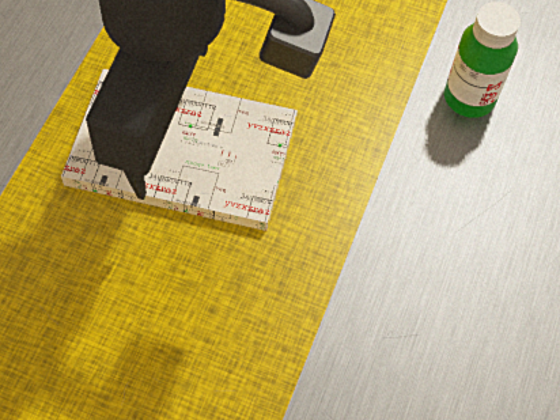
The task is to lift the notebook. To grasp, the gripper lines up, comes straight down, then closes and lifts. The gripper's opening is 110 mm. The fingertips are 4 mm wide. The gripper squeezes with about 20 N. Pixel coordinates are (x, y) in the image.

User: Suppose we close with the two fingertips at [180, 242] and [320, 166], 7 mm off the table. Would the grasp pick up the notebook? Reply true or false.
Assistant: false
